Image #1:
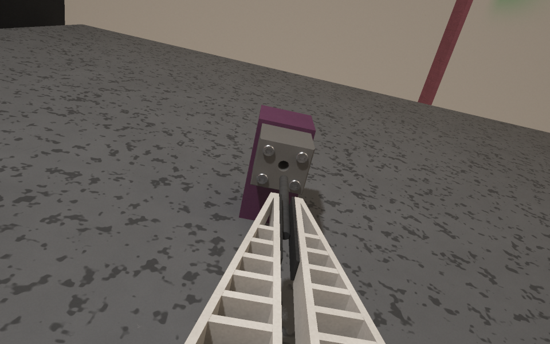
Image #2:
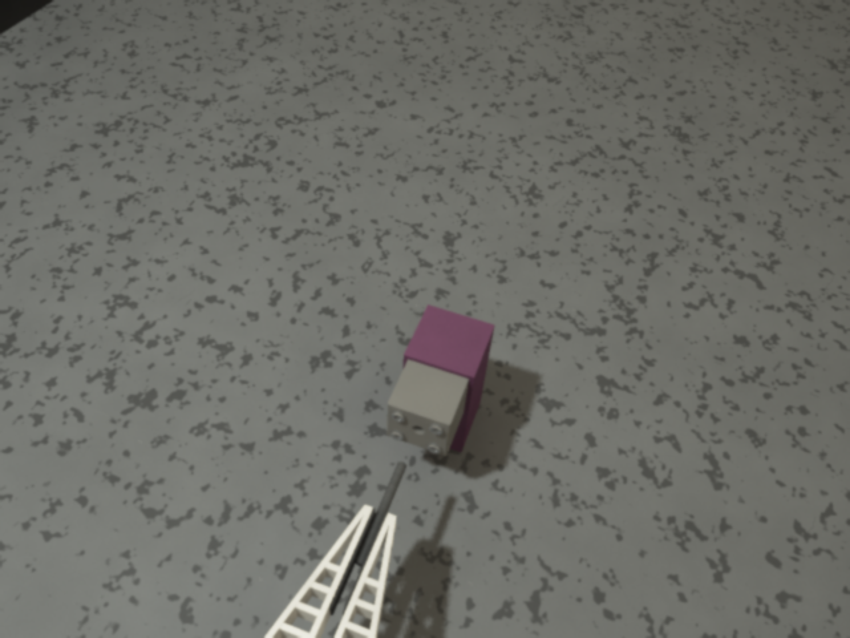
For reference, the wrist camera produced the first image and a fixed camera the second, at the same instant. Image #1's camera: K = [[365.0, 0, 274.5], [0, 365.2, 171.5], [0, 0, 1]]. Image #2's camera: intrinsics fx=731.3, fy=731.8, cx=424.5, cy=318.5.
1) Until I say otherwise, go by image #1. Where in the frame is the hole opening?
[283, 165]
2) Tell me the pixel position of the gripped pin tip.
[283, 178]
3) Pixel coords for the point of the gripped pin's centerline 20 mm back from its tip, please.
[284, 200]
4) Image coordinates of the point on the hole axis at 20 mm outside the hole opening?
[284, 182]
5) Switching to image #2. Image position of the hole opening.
[418, 430]
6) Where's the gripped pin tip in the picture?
[402, 463]
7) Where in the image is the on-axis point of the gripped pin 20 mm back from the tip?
[384, 506]
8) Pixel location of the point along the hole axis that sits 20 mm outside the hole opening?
[402, 469]
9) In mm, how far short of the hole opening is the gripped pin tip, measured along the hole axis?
18.4 mm
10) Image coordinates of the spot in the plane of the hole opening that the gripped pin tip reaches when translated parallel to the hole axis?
[417, 428]
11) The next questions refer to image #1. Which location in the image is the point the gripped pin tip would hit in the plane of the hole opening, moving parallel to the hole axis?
[283, 163]
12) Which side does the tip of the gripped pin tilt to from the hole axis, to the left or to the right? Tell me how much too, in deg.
0.3° right
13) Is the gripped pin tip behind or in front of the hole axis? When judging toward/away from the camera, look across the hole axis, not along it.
in front
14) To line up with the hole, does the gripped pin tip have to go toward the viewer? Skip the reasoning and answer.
no
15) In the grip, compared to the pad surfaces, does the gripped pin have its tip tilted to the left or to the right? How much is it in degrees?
0.1° left
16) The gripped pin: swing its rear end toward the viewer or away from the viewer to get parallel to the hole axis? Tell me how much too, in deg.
1.5° toward
